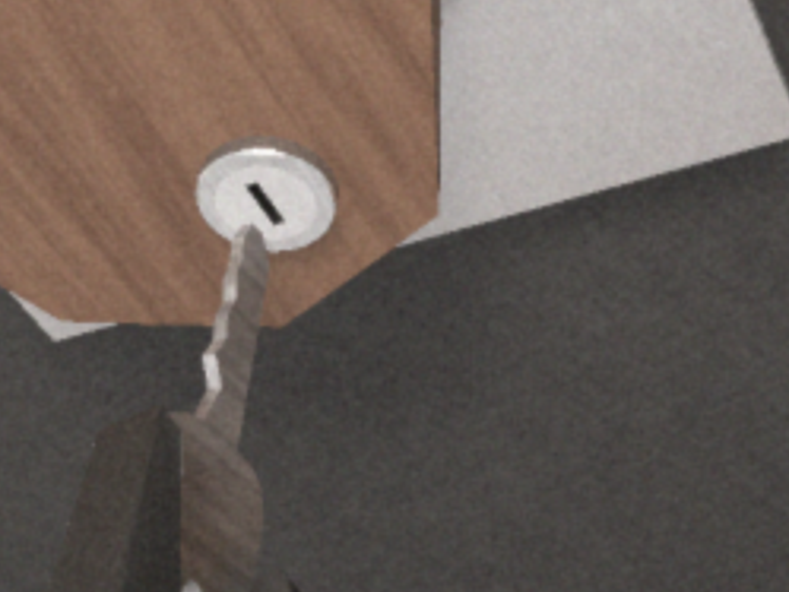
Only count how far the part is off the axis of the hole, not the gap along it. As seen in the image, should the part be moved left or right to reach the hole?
Right
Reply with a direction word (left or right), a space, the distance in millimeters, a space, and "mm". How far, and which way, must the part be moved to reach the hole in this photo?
right 1 mm
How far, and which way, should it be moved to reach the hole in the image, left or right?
1 mm right
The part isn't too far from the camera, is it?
No, it isn't.
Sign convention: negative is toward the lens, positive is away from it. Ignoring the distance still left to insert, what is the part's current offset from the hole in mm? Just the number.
-3
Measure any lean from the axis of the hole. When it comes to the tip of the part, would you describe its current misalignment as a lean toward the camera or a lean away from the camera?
Toward
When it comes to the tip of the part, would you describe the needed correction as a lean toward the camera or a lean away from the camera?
Away
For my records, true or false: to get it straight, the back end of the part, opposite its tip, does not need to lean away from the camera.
True
